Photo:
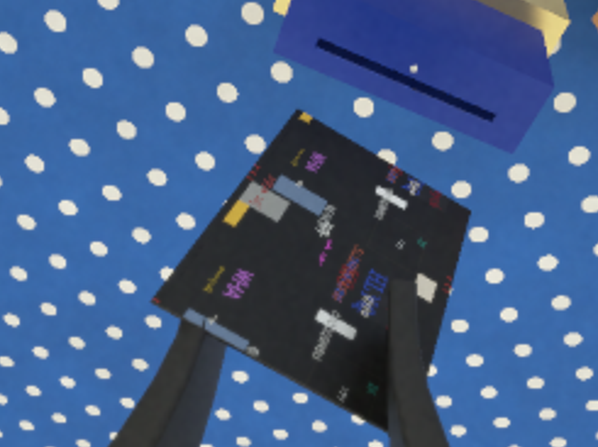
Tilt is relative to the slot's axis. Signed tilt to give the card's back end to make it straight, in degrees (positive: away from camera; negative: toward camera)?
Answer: +2°
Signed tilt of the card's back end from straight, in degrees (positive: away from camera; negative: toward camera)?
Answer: -2°
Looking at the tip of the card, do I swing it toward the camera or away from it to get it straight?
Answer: Toward
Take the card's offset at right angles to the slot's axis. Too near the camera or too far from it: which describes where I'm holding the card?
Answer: Too far from it.
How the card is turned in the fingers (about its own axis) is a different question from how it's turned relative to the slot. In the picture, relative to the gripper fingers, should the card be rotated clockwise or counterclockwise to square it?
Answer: It should be rotated counterclockwise.
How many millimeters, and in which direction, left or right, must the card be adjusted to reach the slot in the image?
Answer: 3 mm, right
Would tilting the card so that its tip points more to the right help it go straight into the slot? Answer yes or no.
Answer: no
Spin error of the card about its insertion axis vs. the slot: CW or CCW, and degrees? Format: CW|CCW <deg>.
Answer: CW 4
